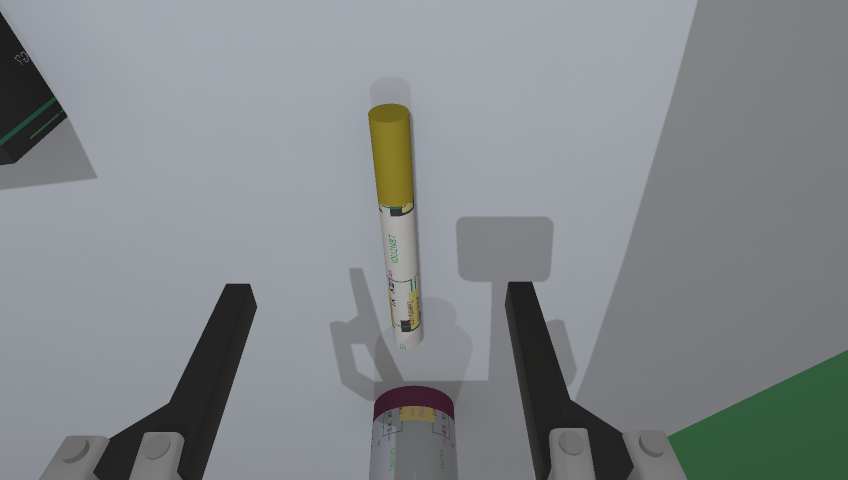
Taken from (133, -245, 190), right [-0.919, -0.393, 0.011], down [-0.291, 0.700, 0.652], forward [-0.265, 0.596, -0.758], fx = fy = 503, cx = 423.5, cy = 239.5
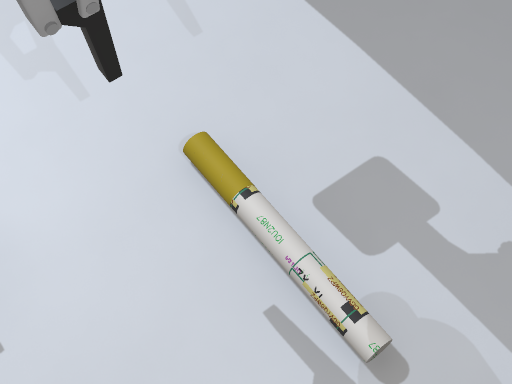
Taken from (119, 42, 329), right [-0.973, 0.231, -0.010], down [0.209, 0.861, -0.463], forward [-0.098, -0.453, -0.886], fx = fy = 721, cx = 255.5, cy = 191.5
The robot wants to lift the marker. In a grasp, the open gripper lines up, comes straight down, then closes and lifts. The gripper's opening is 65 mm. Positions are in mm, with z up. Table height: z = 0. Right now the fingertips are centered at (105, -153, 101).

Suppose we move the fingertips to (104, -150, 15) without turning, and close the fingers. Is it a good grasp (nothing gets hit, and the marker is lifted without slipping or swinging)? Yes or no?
No
